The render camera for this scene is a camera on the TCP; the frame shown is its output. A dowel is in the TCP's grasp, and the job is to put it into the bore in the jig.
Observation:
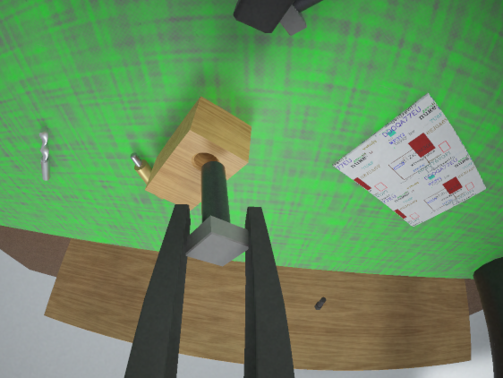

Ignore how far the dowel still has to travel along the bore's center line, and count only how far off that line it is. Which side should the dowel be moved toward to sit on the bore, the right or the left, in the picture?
left
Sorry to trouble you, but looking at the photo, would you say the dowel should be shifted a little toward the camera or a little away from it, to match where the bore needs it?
away
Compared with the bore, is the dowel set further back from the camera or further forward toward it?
Further forward
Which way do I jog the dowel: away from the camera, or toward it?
away
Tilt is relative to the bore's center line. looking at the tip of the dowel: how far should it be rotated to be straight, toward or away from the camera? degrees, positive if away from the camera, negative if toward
-8°
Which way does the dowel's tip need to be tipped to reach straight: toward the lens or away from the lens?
Toward the lens, by 8°.
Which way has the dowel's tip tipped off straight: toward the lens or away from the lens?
Away from the lens, by 8°.
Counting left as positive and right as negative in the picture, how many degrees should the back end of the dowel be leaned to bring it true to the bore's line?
10°
